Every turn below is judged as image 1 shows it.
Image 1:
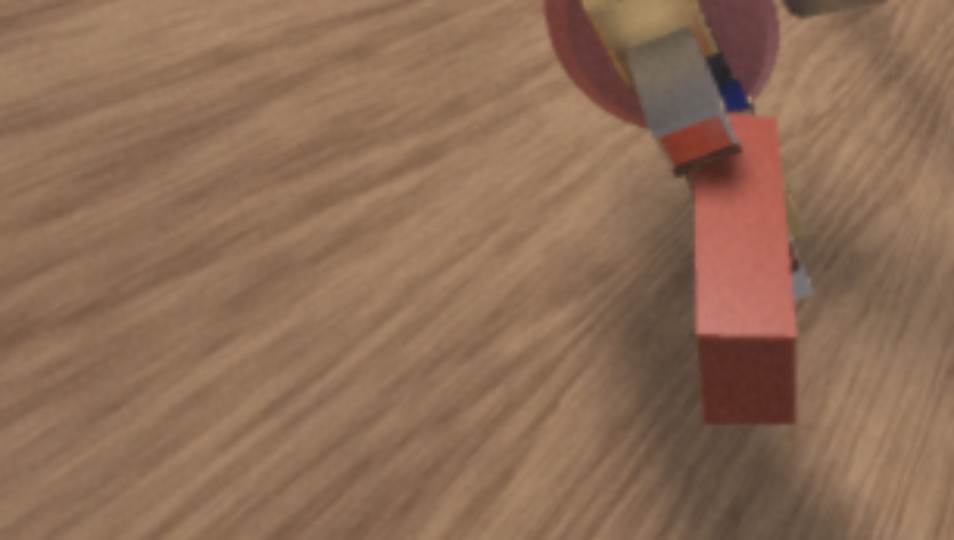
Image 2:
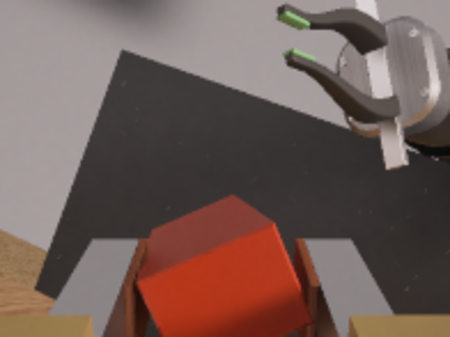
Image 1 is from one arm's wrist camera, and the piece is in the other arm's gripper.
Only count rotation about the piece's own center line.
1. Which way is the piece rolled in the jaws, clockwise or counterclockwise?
Clockwise
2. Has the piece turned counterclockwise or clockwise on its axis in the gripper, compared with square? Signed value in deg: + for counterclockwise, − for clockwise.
-23
